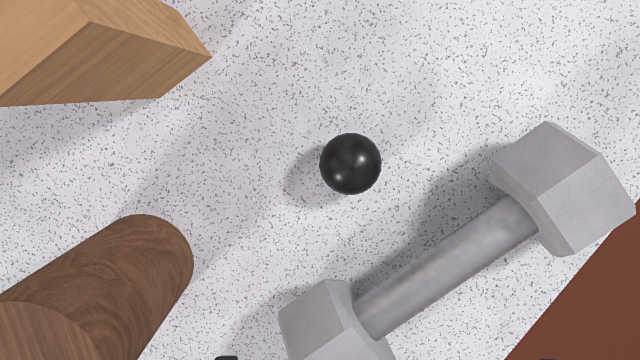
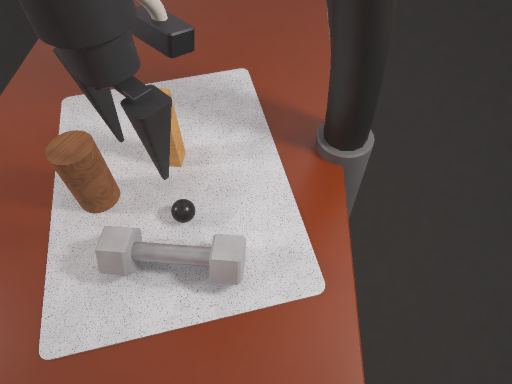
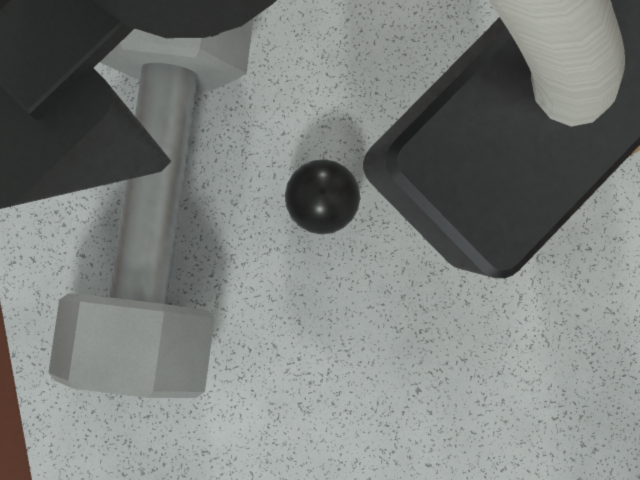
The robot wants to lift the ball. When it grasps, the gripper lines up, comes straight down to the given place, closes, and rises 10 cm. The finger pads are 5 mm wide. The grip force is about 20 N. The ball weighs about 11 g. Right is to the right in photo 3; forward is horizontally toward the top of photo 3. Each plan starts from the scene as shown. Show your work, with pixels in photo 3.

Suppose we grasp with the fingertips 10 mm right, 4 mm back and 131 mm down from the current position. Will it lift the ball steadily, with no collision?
Open fingertips: (241, 222) and (359, 106)
Their height above the table: 19 mm
Way in: clear.
The fingers overlap it by 6 mm from their tips.
They only catch its edge, so the first finger pushes it aside.
Answer: No

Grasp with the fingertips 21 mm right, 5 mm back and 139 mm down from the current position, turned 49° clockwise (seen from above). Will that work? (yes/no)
Open fingertips: (243, 163) and (406, 175)
Their height above the table: 11 mm
Way in: clear.
The fingers overlap it by 18 mm from their tips.
They meet a corner or a slope.
That's too steep for friction to hold.
Answer: no

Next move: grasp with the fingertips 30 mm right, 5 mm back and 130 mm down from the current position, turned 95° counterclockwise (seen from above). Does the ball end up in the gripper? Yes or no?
Open fingertips: (280, 114) and (409, 219)
Their height above the table: 20 mm
Way in: clear.
The fingers overlap it by 6 mm from their tips.
They only catch its edge, so the first finger pushes it aside.
Answer: No

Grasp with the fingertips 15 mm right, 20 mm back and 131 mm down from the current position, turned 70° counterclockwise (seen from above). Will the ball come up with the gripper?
Open fingertips: (276, 124) and (347, 275)
Their height above the table: 19 mm
Way in: clear.
The fingers overlap it by 14 mm from their tips.
Width at the pads: 31 mm
Once gripped, the pads press on it about 20° from head-on.
Weight: about 11 g
Center of mass: (322, 196), 5 mm horizontally from the middle of where it's gripped
The pads can hold that.
Answer: Yes

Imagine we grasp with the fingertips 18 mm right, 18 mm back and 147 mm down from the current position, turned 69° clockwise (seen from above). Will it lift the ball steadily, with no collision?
Open fingertips: (245, 169) and (392, 233)
Their height above the table: 3 mm
Way in: clear.
The fingers overlap it by 30 mm from their tips.
Width at the pads: 32 mm
Once gripped, the pads press on it head-on.
Weight: about 11 g
Center of mass: (322, 196), 1 mm horizontally from the middle of where it's gripped
The pads can hold that.
Answer: Yes.

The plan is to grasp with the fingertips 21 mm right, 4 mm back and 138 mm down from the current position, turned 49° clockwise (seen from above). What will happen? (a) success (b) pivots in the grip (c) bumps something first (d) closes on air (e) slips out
Open fingertips: (243, 161) and (406, 173)
Their height above the table: 12 mm
Way in: clear.
The fingers overlap it by 16 mm from their tips.
They meet a corner or a slope.
That's too steep for friction to hold.
Answer: e

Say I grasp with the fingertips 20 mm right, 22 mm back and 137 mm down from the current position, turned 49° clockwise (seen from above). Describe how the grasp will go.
Open fingertips: (240, 201) and (405, 213)
Their height above the table: 13 mm
Way in: clear.
The fingers overlap it by 20 mm from their tips.
Width at the pads: 32 mm
Once gripped, the pads press on it about 10° from head-on.
Weight: about 11 g
Center of mass: (322, 196), 4 mm horizontally from the middle of where it's gripped
The pads can hold that.
Answer: It's held firmly, and lifts cleanly.
